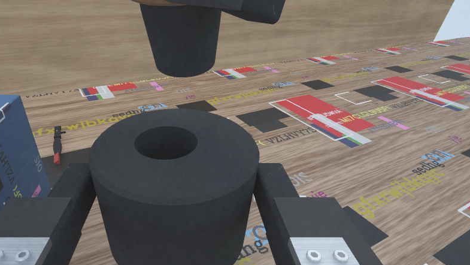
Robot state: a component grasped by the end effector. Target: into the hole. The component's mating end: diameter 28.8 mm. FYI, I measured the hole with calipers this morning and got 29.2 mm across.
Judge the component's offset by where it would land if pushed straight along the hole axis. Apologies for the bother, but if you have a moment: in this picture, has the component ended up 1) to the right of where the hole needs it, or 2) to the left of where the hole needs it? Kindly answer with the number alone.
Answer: 1
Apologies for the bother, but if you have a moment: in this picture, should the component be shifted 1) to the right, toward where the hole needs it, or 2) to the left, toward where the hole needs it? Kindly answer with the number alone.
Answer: 2
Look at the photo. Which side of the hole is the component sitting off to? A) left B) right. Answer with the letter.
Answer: B
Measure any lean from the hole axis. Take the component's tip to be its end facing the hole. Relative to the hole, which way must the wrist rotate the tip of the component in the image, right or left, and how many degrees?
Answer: Left, 4 degrees
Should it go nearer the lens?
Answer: Yes
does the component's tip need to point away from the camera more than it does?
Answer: no
